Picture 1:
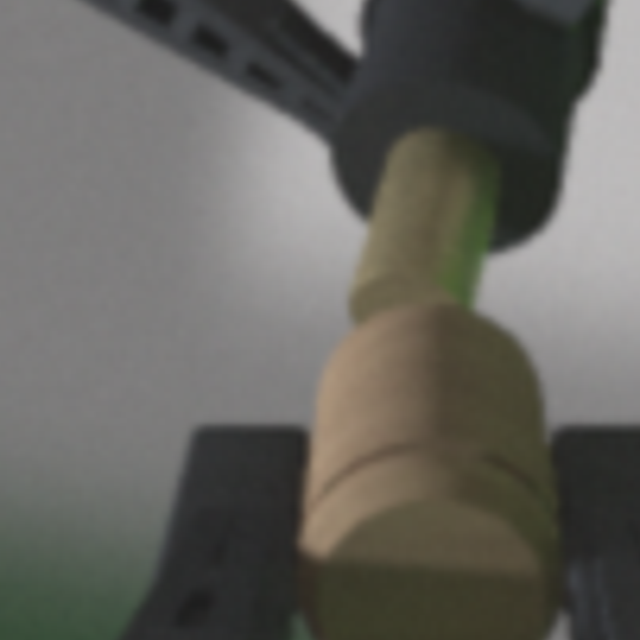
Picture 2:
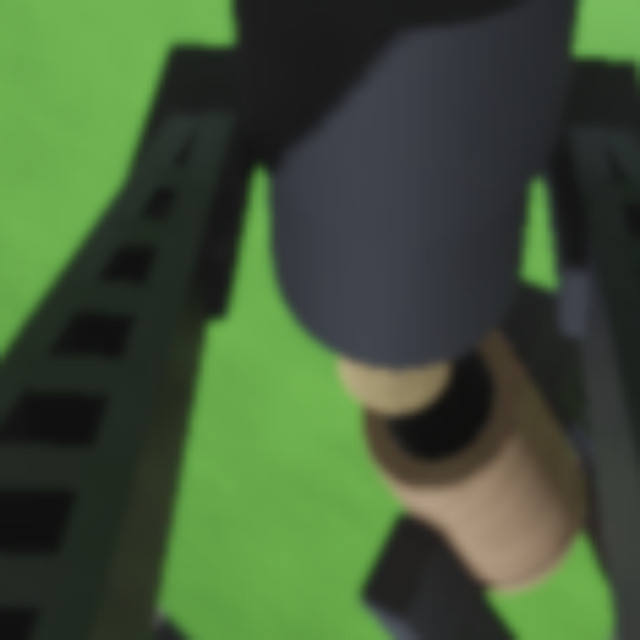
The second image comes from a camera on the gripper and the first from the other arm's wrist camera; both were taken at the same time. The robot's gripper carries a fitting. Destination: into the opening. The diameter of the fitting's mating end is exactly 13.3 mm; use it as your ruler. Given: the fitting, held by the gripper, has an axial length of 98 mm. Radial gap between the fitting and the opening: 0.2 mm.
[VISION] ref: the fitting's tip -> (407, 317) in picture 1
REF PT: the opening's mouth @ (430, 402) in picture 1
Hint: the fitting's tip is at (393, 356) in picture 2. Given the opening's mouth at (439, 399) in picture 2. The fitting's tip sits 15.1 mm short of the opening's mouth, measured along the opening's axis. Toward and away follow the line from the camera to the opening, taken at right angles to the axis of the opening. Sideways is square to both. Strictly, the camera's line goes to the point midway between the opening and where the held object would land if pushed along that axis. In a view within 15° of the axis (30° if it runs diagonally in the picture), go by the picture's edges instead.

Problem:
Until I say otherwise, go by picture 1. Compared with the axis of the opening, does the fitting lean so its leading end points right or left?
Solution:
left
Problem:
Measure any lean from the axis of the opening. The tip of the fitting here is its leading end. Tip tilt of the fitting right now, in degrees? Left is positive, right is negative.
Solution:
+10°
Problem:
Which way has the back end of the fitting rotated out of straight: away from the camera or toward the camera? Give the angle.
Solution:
Toward the camera, 20°
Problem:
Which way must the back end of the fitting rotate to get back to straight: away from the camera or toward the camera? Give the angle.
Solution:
Away from the camera, 20°
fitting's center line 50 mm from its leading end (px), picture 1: (481, 32)
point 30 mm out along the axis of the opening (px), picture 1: (430, 263)
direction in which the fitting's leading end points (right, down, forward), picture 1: [-0.18, 0.57, -0.80]
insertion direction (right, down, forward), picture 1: [0.00, 0.28, -0.96]
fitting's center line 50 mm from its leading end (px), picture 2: (402, 77)
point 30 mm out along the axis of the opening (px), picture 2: (349, 264)
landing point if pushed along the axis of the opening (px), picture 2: (437, 421)
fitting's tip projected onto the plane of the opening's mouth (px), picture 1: (405, 392)
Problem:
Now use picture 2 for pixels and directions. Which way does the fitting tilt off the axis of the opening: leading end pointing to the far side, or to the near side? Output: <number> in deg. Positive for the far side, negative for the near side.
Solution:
13
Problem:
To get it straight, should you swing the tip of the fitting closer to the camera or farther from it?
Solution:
closer
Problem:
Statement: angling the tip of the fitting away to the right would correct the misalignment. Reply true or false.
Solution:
true
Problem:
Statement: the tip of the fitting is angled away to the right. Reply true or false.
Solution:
false
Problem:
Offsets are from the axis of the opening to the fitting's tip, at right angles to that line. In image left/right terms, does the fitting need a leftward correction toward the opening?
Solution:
No
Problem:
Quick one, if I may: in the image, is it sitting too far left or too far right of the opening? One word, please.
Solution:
left
